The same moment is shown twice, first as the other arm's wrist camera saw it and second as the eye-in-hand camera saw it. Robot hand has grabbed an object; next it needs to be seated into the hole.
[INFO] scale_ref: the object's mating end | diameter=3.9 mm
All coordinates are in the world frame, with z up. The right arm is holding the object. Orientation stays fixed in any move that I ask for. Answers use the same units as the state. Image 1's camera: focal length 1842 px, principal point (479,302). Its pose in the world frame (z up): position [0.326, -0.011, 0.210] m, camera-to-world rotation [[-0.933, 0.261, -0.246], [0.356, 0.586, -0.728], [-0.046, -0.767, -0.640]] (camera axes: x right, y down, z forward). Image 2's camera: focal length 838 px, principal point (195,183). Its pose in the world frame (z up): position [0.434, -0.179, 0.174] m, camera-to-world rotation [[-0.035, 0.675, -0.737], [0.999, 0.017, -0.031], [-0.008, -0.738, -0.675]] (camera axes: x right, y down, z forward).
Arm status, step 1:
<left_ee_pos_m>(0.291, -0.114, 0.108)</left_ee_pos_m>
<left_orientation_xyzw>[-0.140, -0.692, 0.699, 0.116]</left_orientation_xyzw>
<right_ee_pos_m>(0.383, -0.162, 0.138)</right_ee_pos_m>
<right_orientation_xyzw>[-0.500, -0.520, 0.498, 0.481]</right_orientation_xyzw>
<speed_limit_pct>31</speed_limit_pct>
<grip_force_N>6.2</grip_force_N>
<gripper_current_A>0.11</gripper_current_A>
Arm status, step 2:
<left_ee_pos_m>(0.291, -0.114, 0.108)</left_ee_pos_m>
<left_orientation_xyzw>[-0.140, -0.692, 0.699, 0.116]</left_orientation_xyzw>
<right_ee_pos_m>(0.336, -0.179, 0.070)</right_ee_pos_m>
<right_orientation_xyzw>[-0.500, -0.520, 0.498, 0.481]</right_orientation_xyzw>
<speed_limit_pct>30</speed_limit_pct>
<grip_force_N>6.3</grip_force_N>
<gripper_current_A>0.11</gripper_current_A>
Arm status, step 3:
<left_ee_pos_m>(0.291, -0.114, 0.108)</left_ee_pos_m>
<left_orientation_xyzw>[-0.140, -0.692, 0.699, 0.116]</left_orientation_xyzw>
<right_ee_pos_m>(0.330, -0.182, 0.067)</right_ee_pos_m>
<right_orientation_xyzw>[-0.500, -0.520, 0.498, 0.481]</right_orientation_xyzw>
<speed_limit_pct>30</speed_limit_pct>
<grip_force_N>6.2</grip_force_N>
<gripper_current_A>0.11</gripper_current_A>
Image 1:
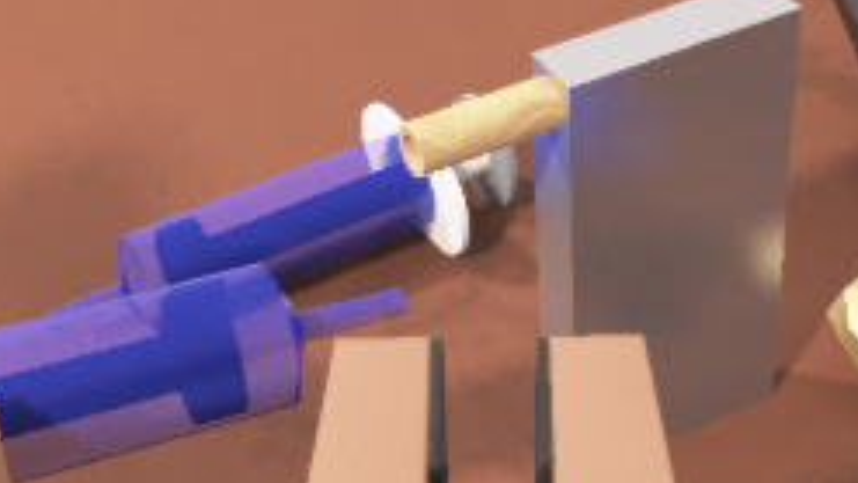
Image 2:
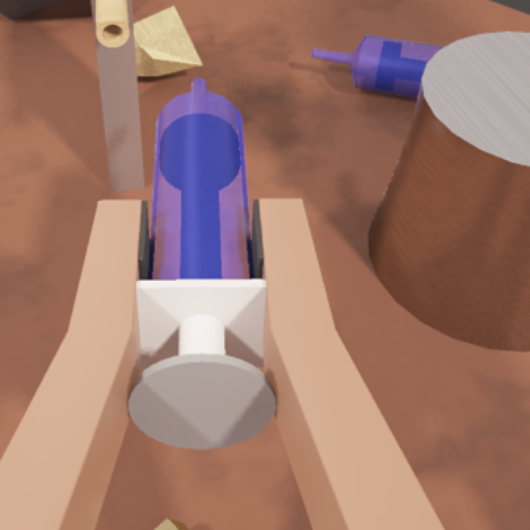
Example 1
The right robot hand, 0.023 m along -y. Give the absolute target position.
(0.330, -0.205, 0.067)
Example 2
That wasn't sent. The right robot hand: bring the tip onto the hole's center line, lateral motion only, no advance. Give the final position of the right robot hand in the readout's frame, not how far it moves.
(0.333, -0.201, 0.075)
